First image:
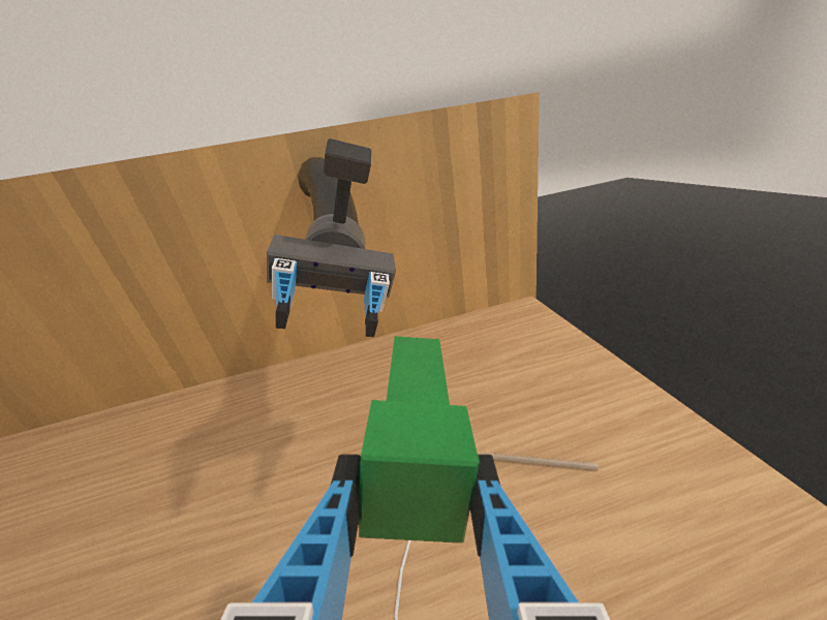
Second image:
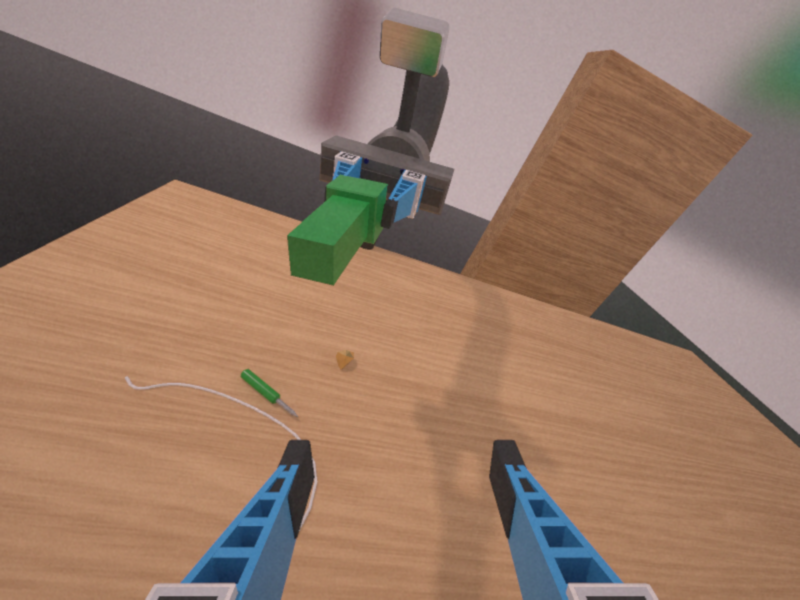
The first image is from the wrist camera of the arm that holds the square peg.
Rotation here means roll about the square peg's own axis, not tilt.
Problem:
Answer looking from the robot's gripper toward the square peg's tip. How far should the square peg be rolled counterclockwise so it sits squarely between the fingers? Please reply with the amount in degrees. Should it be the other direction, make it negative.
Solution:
+5
